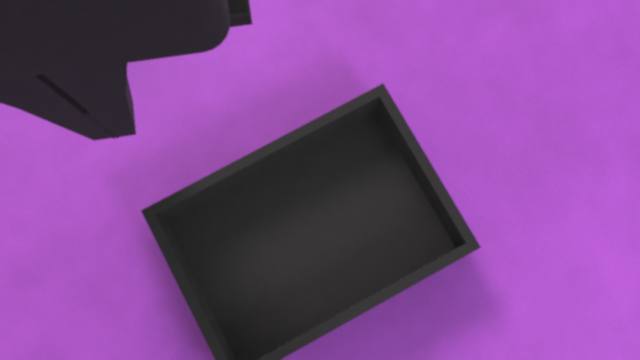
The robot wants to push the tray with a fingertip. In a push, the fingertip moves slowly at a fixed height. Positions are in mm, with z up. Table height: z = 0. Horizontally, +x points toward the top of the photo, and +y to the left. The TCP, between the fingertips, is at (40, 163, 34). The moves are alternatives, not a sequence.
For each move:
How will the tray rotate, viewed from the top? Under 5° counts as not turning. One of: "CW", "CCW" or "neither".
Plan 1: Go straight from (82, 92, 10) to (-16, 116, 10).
CCW
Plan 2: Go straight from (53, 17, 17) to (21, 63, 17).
neither
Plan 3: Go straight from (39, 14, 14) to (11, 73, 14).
neither
